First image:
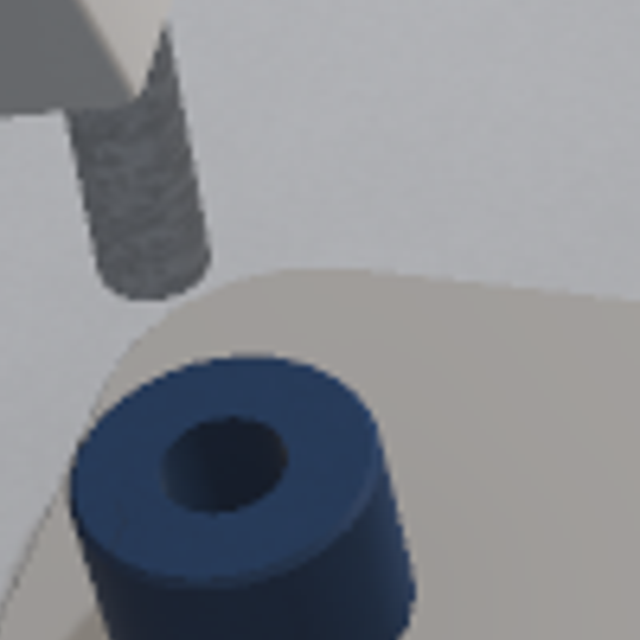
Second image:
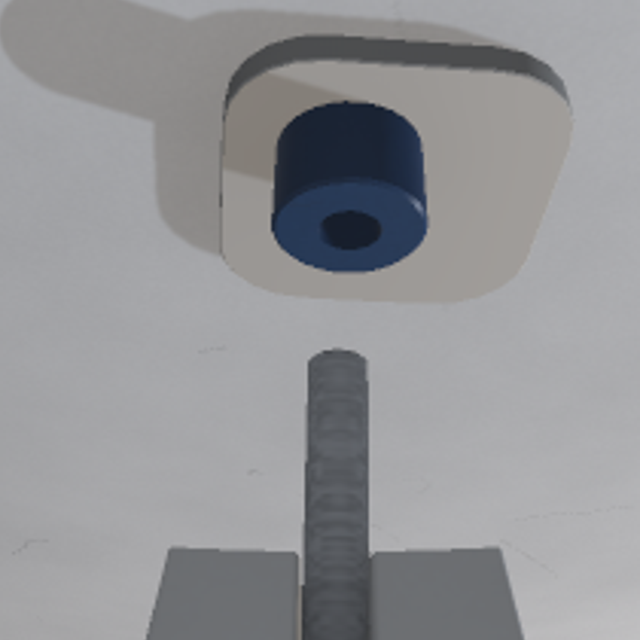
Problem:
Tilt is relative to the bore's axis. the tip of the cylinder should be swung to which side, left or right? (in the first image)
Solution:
right
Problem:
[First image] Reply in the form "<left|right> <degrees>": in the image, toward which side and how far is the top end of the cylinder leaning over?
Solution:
right 3
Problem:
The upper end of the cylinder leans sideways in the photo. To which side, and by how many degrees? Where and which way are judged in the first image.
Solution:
Right, 3°
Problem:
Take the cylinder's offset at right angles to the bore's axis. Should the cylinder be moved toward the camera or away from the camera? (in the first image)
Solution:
away from the camera
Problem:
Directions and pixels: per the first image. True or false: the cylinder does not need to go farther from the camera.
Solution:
False
